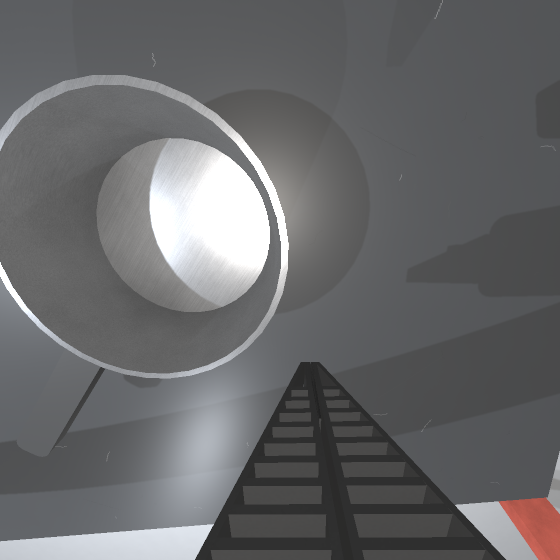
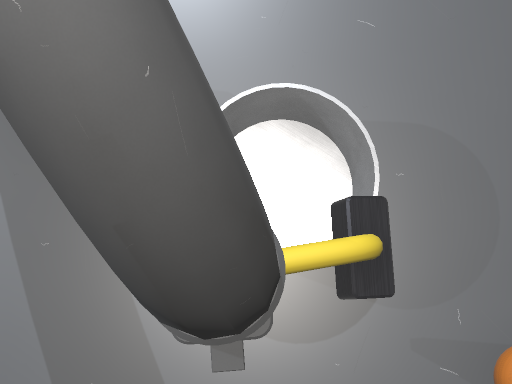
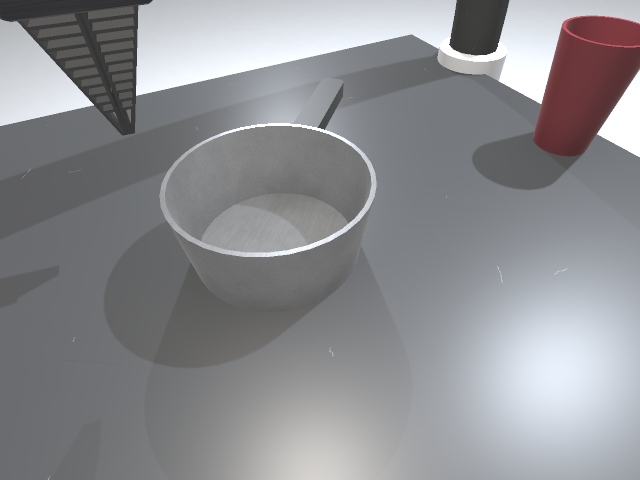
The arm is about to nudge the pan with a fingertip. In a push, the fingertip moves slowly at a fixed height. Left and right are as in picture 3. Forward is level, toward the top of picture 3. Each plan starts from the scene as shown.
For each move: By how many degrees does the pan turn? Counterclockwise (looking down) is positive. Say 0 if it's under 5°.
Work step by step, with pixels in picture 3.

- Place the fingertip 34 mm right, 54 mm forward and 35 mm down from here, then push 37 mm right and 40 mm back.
Center of mass: (277, 218)
Path: (204, 133) to (242, 161)
Looking along the push, its line passes 2 mm right of the center of mass.
That leaves almost no lever to turn it.
Answer: 0

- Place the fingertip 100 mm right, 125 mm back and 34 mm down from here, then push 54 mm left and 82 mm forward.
Center of mass: (277, 218)
Path: (263, 310) to (193, 209)
Looking along the push, its line passes 59 mm left of the center of mass.
Pushing on the left turns it clockwise.
Answer: -31

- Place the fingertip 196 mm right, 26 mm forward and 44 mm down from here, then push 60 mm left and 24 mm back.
Center of mass: (277, 218)
Path: (402, 159) to (327, 179)
Looking along the push, its line passes 3 mm left of the center of mass.
That leaves almost no lever to turn it.
Answer: 0

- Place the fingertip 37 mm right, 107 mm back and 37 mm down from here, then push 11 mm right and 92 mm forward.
Center of mass: (277, 218)
Path: (155, 287) to (205, 186)
Looking along the push, its line passes 47 mm left of the center of mass.
Pushing on the left turns it clockwise.
Answer: -28
